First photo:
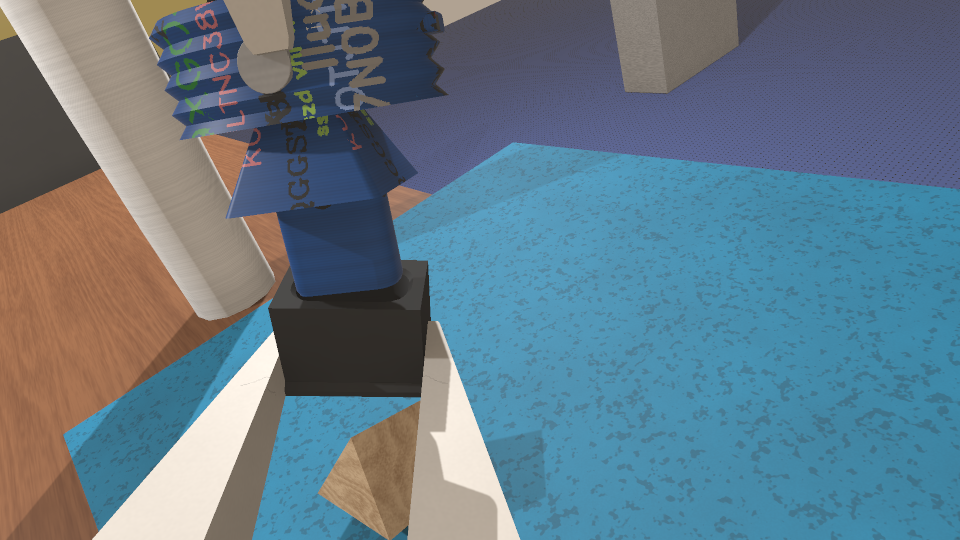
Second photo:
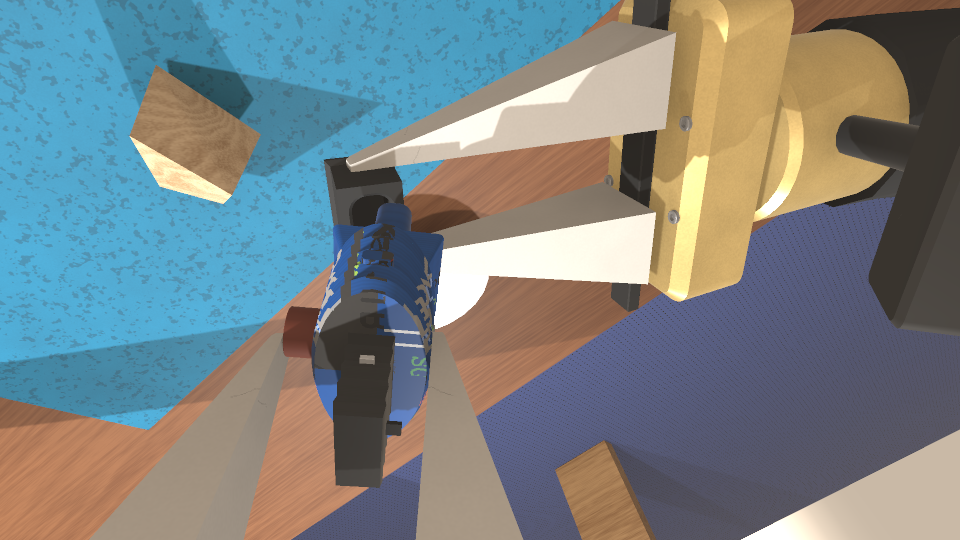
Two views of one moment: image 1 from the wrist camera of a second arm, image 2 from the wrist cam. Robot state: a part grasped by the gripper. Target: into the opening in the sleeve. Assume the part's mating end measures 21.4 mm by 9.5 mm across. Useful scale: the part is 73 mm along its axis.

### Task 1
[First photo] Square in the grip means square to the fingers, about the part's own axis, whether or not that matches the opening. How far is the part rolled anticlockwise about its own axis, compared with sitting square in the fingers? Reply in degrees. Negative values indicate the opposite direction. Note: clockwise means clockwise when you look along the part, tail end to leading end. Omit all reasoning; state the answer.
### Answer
-6.9

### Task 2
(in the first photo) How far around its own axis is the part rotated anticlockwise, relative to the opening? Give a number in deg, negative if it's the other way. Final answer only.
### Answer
-6.9

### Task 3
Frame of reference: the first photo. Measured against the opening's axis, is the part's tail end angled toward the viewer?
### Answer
No

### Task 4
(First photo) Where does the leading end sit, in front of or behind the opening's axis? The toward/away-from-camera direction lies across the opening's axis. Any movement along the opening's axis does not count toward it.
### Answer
In front

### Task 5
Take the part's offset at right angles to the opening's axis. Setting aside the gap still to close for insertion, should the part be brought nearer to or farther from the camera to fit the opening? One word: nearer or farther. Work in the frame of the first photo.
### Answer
farther

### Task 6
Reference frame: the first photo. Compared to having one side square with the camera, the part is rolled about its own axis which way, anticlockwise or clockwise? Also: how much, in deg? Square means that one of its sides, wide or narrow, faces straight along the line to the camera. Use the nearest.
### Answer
Clockwise, 24.3 degrees

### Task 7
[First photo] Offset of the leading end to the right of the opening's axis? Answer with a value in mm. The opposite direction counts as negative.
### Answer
0
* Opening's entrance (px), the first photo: (352, 282)
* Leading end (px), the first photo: (351, 285)
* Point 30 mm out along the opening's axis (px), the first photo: (335, 148)
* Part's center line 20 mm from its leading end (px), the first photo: (328, 187)
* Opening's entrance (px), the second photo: (375, 234)
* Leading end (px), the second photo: (394, 232)
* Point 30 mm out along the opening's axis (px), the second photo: (393, 284)
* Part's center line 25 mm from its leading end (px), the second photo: (384, 289)
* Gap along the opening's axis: 3 mm
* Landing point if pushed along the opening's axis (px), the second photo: (392, 228)
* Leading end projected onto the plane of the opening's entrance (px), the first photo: (352, 297)

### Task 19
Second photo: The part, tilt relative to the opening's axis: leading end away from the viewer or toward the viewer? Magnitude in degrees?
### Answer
Toward, 6.0 degrees
